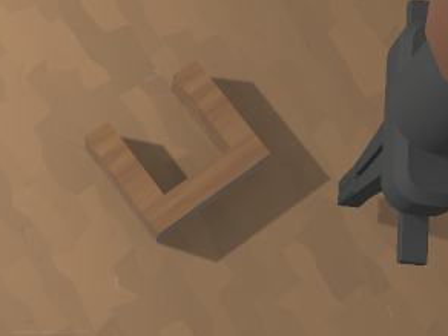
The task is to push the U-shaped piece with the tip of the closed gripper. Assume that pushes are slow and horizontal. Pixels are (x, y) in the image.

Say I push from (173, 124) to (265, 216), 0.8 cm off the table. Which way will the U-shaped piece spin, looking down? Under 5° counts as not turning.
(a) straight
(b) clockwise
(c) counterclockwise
b
